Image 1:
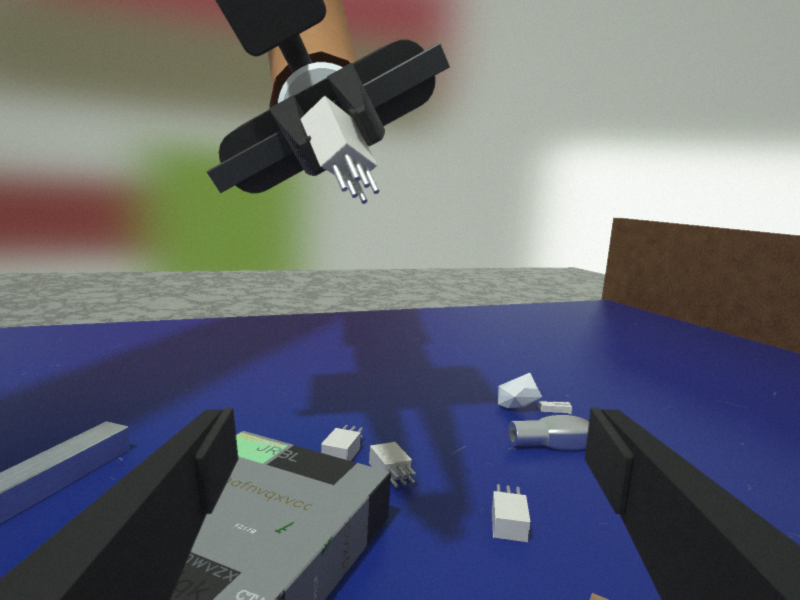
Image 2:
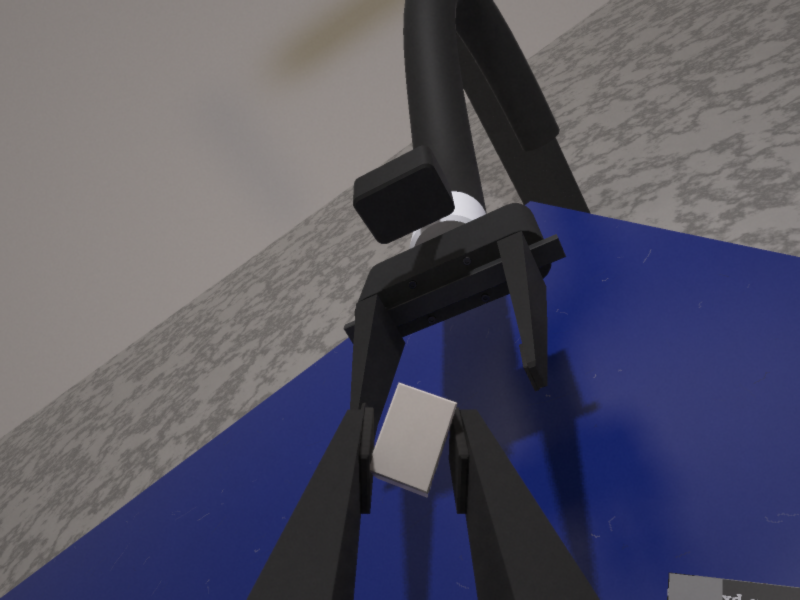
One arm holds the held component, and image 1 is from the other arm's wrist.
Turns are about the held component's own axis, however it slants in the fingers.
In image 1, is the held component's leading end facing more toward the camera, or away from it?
toward

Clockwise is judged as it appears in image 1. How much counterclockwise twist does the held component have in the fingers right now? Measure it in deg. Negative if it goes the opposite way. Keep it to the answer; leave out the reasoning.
+20

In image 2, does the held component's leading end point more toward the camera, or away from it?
away
